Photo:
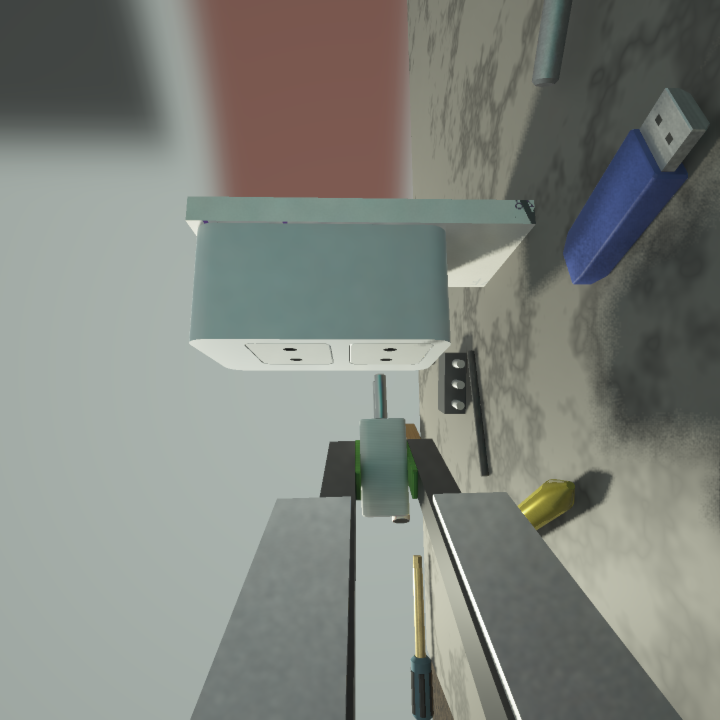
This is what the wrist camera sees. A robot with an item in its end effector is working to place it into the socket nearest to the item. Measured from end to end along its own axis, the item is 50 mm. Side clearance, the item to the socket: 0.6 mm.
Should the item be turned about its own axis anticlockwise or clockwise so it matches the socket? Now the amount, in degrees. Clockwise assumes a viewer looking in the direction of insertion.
clockwise, 1°

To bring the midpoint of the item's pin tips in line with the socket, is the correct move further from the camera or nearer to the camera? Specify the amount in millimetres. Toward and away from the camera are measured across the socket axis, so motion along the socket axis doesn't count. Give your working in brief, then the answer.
Tip at [378, 377], socket at [388, 355]
Gap along the axis ≈ 10.4 mm
Pushed straight in, it lands at [378, 352]
Its miss has a component of 2.7 px nearer to the camera
Scale that way ≈ 0.54 px/mm
Offset = 2.7 / 0.54 = 5.0 mm
Final answer: further, 5.0 mm

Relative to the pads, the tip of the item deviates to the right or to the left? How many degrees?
0°

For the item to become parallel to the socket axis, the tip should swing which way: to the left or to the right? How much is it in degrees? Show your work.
Tip at [378, 377]
50 mm back along its center line: [383, 508]
If it were straight, that would be at [380, 508]
The difference has a component of 3.1 px to the right
At about 2.64 px/mm, that's 3.1 / 2.64 = 1.2 mm
Its back end leans asin(1.2 / 50) = 1° that way, so its tip points to the left
Final answer: right, 1°
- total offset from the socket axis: 6.4 mm
